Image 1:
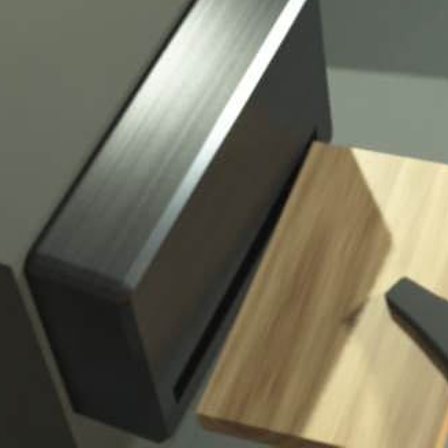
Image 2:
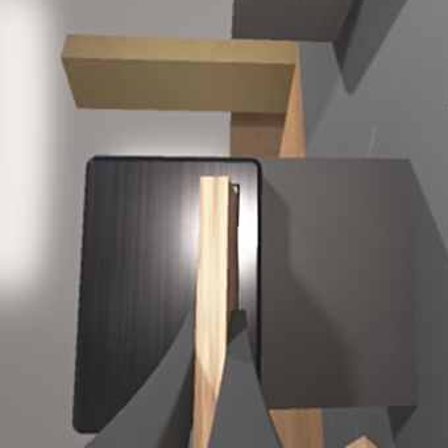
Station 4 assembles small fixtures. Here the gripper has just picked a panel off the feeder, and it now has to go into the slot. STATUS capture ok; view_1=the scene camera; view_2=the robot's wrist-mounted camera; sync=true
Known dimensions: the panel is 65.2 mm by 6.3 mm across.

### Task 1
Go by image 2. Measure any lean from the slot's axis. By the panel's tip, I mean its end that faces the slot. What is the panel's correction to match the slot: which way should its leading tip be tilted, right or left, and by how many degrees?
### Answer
Left, 5 degrees
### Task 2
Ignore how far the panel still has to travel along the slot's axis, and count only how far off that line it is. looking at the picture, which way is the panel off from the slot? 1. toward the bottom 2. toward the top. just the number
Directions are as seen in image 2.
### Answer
1
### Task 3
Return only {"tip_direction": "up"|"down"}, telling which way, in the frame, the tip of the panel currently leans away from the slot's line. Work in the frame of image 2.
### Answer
{"tip_direction": "down"}
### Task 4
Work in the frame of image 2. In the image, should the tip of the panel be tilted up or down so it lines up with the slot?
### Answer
up
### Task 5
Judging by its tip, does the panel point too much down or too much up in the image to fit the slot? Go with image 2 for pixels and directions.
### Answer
down
